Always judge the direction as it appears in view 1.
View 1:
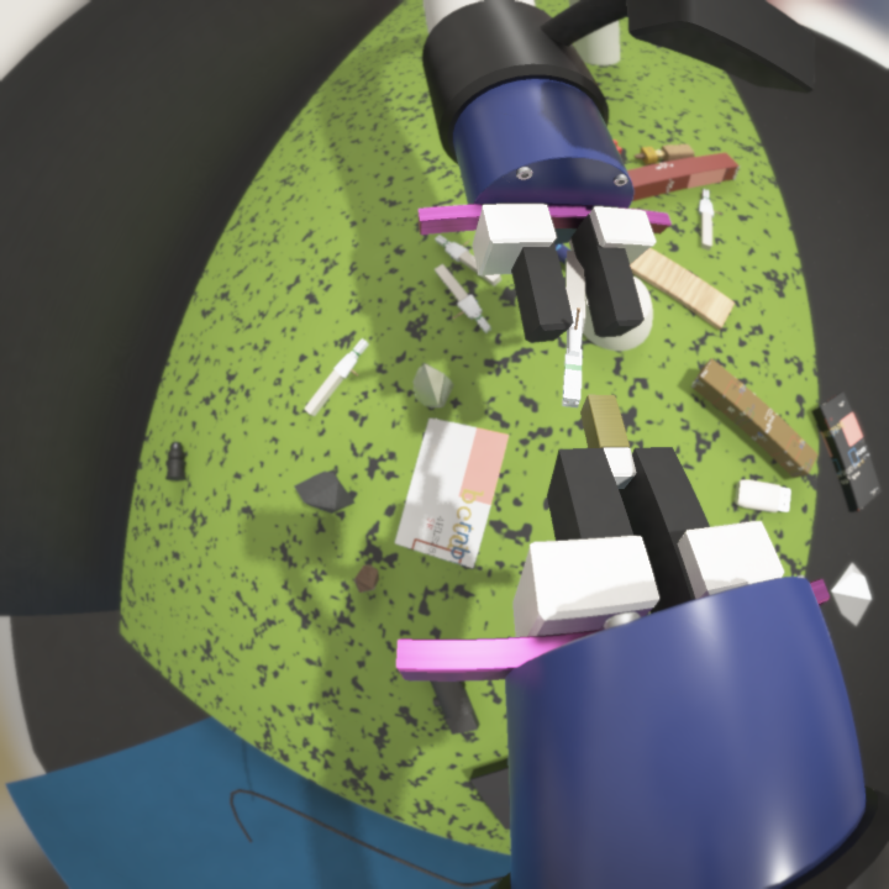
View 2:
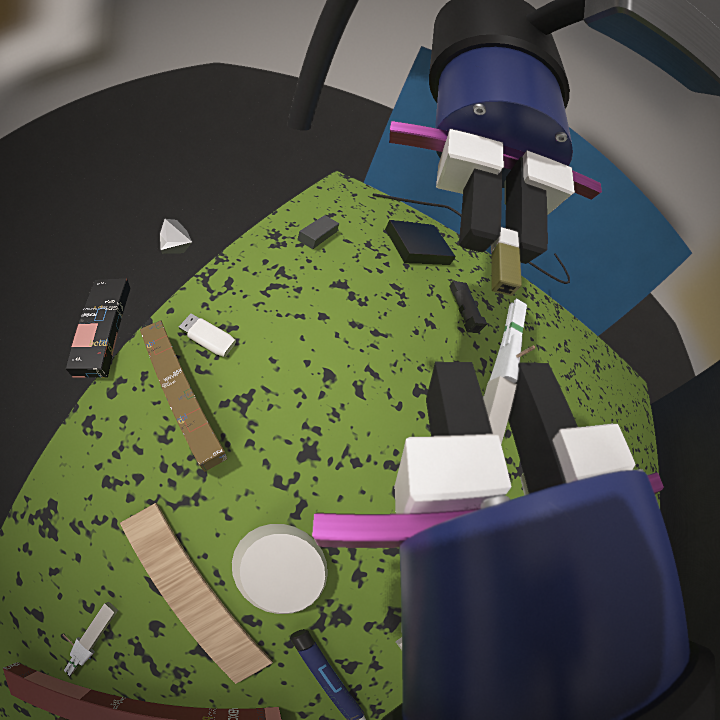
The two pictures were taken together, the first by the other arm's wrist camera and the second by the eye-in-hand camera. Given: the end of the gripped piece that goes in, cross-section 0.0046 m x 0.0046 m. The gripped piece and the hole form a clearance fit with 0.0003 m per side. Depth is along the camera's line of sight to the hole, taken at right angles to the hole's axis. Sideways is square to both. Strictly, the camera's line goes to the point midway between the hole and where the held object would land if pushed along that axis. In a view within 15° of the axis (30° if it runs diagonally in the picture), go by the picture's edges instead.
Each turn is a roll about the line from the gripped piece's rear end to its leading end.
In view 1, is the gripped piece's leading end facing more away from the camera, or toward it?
toward
